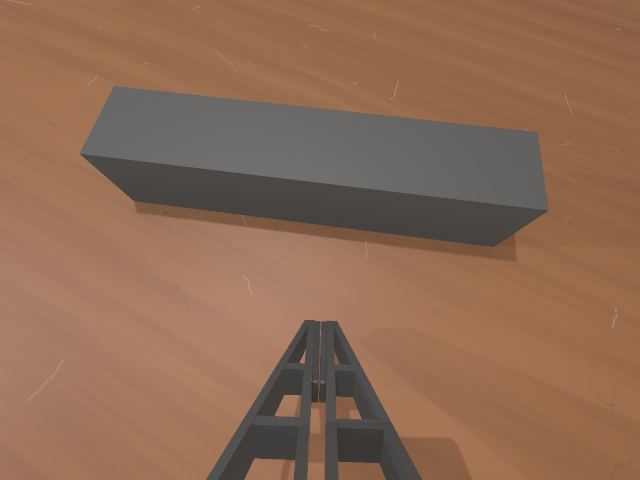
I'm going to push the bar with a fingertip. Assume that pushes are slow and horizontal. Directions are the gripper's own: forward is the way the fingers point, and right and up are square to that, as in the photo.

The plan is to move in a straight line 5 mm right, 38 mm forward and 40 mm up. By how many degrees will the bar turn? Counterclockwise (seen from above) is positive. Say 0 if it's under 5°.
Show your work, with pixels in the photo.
The push goes from [320, 329] to [338, 165].
In the photo, it goes mostly up.
The center of mass is at [313, 170]. Projected to the push's height, it's at [313, 175].
The push's line passes right of the center of mass.
Pushing up, right of the center of mass, turns it counterclockwise.
Answer: 16

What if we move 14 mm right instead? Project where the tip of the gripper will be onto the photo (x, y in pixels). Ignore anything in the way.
[371, 331]

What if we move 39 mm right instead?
[460, 334]
